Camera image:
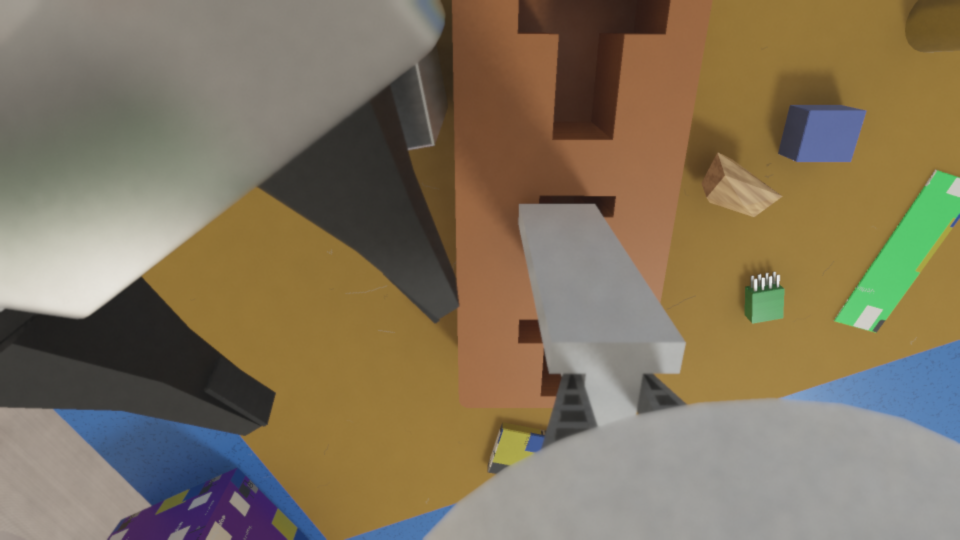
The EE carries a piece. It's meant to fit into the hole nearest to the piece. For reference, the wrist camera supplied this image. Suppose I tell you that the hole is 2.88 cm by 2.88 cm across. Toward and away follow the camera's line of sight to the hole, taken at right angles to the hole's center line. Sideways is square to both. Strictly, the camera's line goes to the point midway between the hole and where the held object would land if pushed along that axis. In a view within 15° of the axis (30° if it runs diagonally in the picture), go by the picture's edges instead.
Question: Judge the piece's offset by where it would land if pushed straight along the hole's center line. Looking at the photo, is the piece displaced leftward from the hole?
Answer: Yes
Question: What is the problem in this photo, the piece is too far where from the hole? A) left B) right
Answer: A
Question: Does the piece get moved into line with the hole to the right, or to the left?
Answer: right
